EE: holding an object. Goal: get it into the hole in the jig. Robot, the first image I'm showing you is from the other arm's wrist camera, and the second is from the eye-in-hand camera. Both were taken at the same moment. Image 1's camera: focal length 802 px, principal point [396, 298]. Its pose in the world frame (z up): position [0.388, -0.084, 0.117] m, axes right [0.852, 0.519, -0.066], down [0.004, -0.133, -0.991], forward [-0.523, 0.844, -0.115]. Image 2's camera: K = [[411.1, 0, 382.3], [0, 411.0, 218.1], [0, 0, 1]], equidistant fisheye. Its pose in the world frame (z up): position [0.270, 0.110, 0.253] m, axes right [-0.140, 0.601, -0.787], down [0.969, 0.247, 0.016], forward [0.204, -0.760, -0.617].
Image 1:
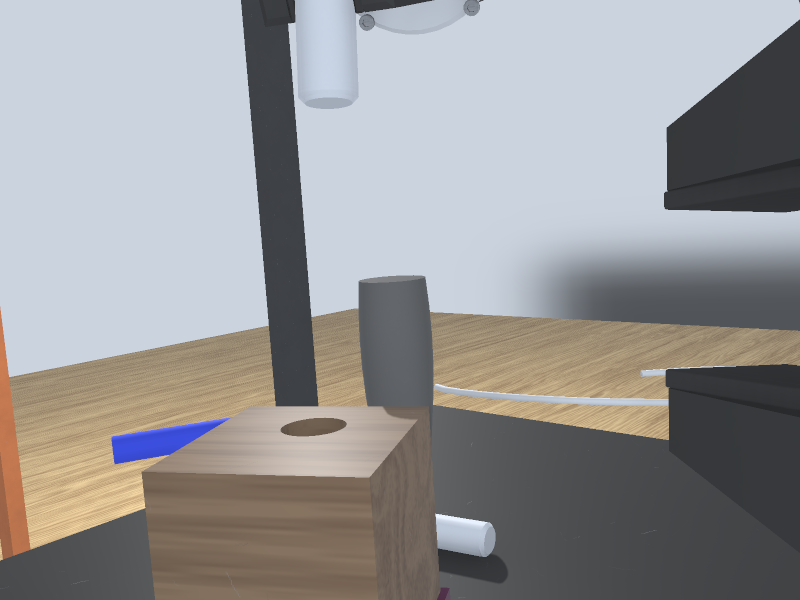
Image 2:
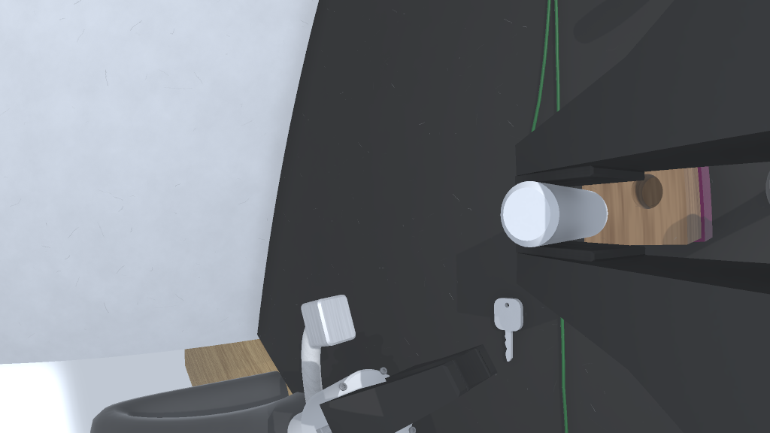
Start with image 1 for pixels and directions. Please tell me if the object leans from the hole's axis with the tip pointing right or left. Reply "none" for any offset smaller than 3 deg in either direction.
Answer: none

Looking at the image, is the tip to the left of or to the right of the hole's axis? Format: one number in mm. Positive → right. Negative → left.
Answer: 9.0

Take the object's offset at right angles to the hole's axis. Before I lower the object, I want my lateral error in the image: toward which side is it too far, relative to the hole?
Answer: The right.

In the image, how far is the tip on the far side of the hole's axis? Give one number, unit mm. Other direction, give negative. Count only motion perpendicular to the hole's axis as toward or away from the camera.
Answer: -2.5

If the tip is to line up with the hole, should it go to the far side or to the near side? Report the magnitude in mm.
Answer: Far side, 2.5 mm

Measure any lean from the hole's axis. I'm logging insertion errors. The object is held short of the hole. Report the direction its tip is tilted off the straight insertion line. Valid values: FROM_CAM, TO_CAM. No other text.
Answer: TO_CAM

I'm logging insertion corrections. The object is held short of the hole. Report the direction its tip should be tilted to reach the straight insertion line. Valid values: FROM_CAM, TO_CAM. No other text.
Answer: FROM_CAM
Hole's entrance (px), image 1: [313, 426]
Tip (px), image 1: [328, 103]
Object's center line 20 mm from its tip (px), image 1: [325, 12]
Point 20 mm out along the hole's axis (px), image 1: [306, 341]
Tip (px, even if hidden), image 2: [587, 213]
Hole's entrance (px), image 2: [646, 191]
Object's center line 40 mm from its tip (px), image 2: [531, 214]
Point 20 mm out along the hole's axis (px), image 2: [634, 189]
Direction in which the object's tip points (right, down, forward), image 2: [0.71, -0.01, 0.70]
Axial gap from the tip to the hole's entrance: 72.8 mm
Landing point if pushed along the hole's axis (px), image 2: [649, 212]
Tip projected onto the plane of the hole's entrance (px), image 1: [352, 426]

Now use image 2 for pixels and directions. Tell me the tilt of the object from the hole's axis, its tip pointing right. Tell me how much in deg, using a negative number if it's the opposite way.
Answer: -6.7

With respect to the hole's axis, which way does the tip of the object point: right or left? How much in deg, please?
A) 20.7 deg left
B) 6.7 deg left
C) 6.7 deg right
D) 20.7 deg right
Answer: B
